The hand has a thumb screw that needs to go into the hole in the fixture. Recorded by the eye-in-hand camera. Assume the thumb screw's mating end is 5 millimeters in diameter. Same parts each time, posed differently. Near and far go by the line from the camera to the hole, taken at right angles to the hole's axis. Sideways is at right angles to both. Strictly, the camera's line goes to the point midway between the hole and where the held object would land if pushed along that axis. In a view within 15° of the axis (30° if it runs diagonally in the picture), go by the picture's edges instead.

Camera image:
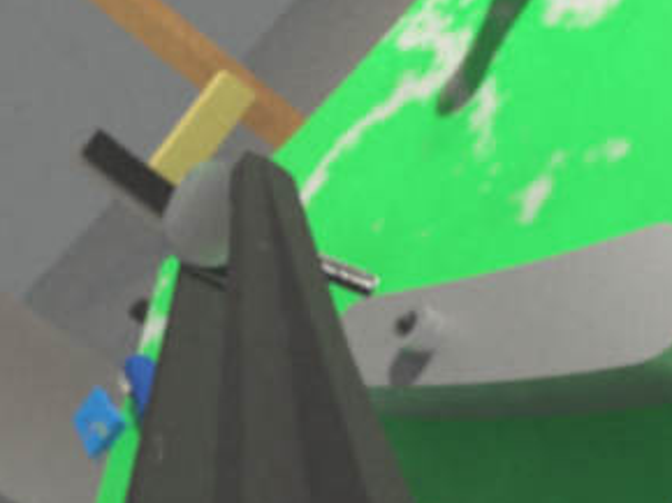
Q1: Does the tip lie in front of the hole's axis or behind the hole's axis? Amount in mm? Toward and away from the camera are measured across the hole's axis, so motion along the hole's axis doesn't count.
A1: 3 mm behind
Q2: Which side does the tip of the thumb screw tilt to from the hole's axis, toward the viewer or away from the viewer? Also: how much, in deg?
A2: 6 deg toward
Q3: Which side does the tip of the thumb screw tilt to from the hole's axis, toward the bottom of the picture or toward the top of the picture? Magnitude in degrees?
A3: 10 deg up

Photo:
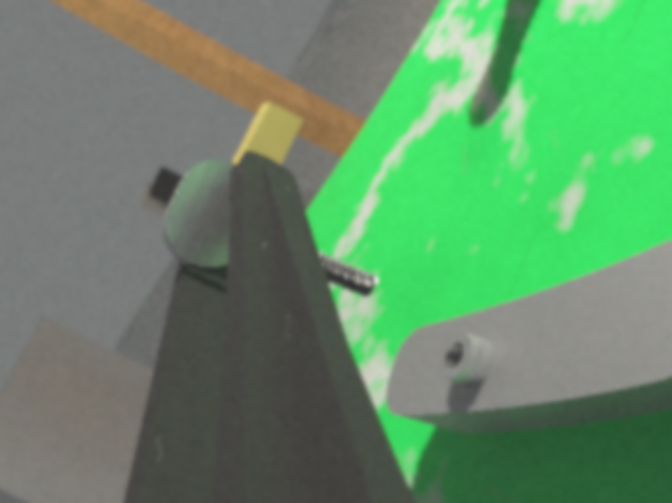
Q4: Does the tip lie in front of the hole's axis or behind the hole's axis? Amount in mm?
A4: 0 mm
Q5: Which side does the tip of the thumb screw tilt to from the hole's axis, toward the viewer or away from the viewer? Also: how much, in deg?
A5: 1 deg away
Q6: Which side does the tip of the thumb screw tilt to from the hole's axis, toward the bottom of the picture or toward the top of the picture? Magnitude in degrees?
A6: 0 deg
